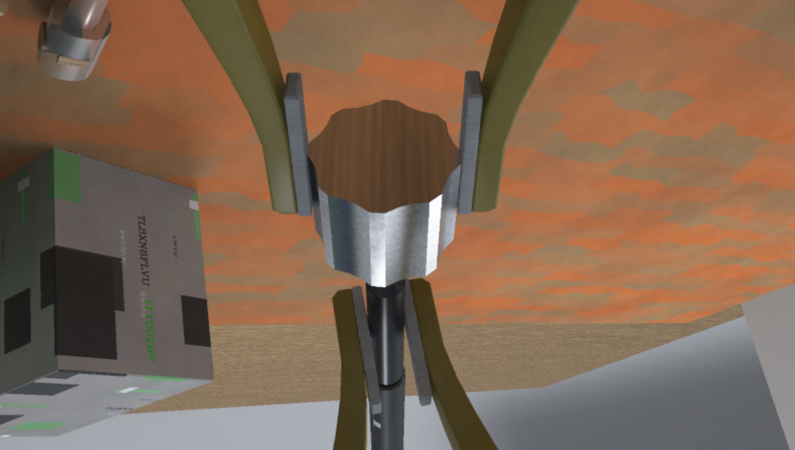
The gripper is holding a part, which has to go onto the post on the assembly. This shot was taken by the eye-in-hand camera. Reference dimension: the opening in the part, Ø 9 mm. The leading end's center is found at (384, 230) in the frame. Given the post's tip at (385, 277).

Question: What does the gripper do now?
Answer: It's lined up and straight, so guide it straight on.

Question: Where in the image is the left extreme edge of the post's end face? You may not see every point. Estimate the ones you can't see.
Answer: (372, 277)

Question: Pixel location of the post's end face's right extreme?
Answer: (398, 276)

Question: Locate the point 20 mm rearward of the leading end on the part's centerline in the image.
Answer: (384, 162)

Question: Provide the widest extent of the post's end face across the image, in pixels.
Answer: 26 px

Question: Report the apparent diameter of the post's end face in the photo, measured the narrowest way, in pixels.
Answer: 21 px

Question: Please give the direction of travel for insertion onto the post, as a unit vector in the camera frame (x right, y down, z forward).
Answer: [0.00, 0.62, 0.78]

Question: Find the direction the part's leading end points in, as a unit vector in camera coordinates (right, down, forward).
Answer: [0.00, 0.62, 0.79]

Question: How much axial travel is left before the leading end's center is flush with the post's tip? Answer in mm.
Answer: 16.4 mm

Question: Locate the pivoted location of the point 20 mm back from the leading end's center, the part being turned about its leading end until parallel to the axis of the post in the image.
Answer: (384, 162)

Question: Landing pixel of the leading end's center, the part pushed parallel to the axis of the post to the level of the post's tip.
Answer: (385, 276)
